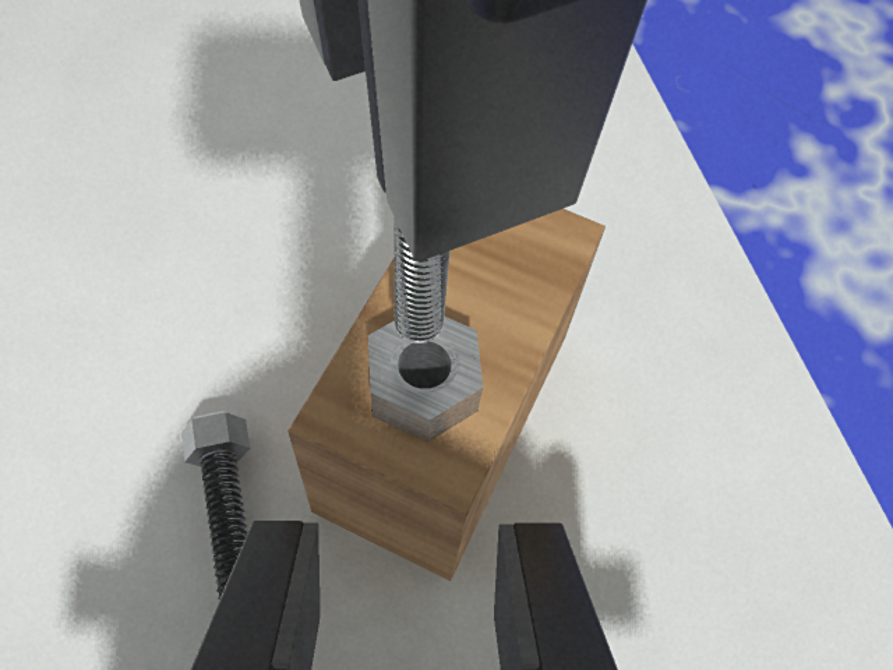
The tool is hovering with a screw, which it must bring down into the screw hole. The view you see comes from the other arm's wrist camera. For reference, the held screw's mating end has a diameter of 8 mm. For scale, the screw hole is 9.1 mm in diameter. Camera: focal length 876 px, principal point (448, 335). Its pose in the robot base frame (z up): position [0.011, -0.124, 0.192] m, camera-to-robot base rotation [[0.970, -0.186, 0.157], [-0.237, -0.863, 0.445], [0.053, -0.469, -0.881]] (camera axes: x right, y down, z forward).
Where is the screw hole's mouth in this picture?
(424, 361)

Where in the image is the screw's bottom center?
(419, 323)

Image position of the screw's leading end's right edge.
(442, 324)

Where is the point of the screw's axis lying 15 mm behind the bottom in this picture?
(421, 273)

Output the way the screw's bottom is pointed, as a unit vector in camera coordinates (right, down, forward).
[-0.05, 0.47, 0.88]

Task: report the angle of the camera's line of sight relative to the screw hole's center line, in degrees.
26 deg

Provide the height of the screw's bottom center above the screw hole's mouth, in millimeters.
8.7 mm

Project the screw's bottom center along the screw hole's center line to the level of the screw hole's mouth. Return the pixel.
(417, 347)

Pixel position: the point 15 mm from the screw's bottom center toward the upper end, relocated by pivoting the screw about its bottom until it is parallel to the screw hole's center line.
(421, 274)

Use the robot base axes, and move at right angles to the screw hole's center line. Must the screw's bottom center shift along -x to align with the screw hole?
No

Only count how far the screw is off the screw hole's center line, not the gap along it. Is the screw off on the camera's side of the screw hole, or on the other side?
the other side

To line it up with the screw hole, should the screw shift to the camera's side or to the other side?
the camera's side

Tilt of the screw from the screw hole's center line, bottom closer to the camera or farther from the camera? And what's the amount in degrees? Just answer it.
0 deg

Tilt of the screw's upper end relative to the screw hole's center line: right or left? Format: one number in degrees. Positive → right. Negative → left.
0

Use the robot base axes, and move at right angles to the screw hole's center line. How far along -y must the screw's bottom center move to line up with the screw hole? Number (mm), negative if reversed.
2.7

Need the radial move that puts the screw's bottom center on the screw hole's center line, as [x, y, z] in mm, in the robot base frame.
[0.6, -2.7, 0.0]

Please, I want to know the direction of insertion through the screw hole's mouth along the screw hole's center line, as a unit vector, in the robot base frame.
[0.00, 0.00, -1.00]
